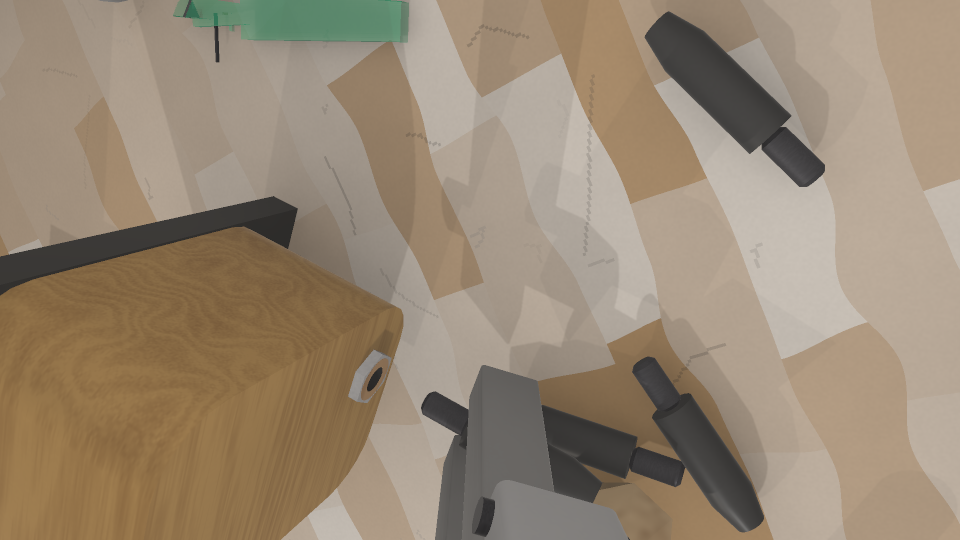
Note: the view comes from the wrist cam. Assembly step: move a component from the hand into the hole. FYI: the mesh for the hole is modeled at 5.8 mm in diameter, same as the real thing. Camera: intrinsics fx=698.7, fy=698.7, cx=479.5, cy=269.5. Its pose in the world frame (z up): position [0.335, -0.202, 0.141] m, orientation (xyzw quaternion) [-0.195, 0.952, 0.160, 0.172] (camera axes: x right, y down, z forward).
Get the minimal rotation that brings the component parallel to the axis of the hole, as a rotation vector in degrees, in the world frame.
[0, 0, 0]

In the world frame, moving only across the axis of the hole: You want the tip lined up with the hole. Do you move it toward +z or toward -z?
+z

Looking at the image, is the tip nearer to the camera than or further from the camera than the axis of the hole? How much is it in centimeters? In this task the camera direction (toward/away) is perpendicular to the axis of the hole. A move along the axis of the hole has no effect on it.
further, 0.2 cm

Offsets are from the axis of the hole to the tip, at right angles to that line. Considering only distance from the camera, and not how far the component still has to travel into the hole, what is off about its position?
It is too far from the camera

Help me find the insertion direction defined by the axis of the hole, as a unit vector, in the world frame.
[1.00, 0.00, 0.00]

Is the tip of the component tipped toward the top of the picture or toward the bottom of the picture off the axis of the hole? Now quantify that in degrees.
0.0°

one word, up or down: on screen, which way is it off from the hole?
up
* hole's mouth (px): [374, 379]
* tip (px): [425, 401]
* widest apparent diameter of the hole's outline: 28 px
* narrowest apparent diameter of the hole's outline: 9 px
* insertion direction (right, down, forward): [-0.86, -0.43, 0.27]
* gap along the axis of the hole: 1.2 cm
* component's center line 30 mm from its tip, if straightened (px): [552, 472]
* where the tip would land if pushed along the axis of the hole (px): [380, 375]
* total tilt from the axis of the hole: 0.0°
